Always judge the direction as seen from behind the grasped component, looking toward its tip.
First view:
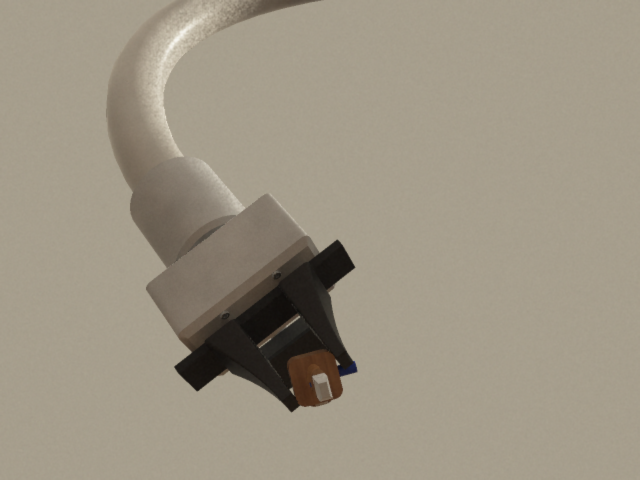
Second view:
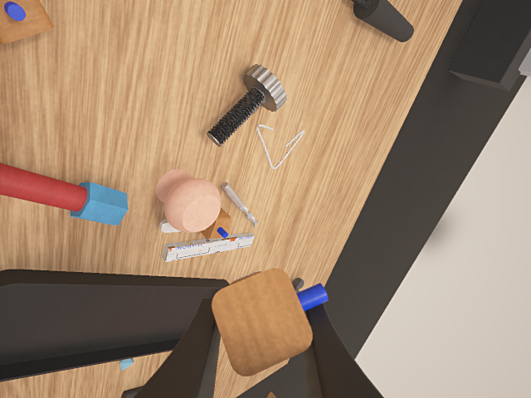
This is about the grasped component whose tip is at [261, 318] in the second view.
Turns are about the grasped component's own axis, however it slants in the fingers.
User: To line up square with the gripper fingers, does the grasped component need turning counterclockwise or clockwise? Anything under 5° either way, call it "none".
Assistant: Clockwise
